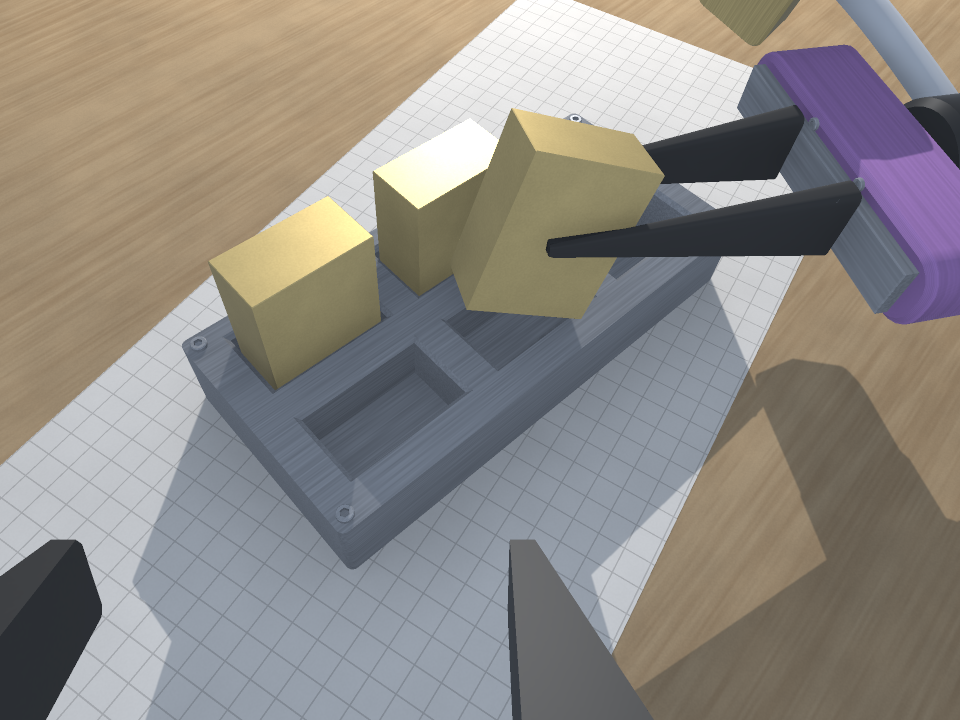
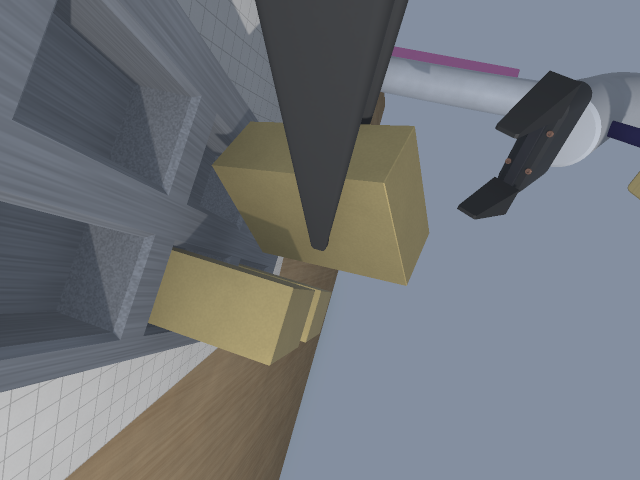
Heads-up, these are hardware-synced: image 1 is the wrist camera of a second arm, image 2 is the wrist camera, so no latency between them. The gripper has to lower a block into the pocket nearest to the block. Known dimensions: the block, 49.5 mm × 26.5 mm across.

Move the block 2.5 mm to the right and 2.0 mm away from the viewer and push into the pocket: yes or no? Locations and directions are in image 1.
No. Tilt the block's back end 14° to the left and 15° toward the viewer, pivoting on its leading end. Turn it 29° anticlockwise, as seen from its back end. Then make that move, and push it straight in.
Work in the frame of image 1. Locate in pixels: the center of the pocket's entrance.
(519, 306)
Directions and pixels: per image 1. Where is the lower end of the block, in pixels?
(515, 292)
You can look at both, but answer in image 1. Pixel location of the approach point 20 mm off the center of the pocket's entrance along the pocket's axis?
(525, 274)
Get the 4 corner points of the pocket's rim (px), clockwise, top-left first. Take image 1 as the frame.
(446, 317), (539, 254), (590, 296), (498, 365)
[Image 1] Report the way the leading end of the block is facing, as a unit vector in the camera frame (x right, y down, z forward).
[-0.33, 0.68, 0.65]
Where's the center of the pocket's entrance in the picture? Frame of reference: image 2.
(230, 180)
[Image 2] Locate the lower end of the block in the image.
(256, 190)
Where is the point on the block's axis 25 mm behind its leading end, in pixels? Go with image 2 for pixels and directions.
(306, 197)
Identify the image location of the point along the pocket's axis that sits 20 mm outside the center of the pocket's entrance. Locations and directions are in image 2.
(274, 192)
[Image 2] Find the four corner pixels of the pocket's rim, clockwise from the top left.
(217, 120), (258, 166), (240, 225), (191, 200)
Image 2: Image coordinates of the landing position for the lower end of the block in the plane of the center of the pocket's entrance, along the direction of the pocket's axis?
(232, 184)
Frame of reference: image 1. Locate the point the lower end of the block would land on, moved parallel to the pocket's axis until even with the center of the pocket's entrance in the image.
(512, 309)
